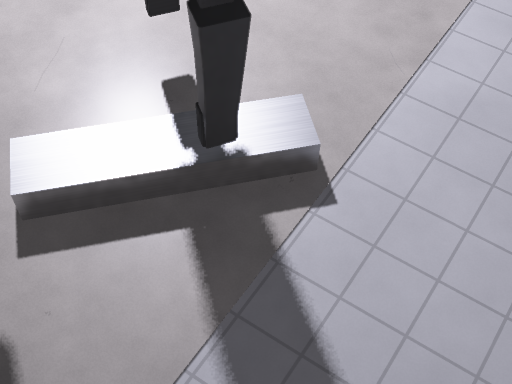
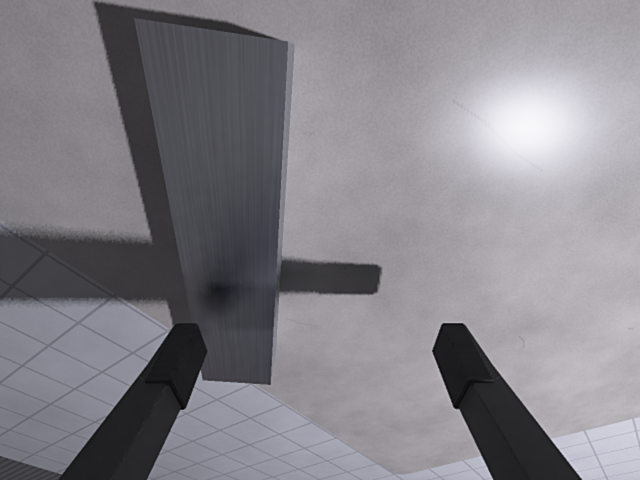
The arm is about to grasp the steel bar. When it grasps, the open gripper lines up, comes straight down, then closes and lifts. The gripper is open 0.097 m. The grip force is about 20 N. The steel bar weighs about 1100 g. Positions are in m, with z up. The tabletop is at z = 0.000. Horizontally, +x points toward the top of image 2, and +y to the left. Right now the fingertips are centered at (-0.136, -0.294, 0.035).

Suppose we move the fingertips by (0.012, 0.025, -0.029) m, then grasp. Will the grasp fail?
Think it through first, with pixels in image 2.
Open fingertips: (165, 271) and (367, 271)
Their height above the table: 0.006 m
Way in: clear.
The fingers overlap it by 0.016 m from their tips.
Width at the pads: 0.037 m
Once gripped, the pads press on it head-on.
Weight: about 1100 g
Center of mass: (236, 257), 0.013 m horizontally from the middle of where it's gripped
The pads can hold that.
Answer: No
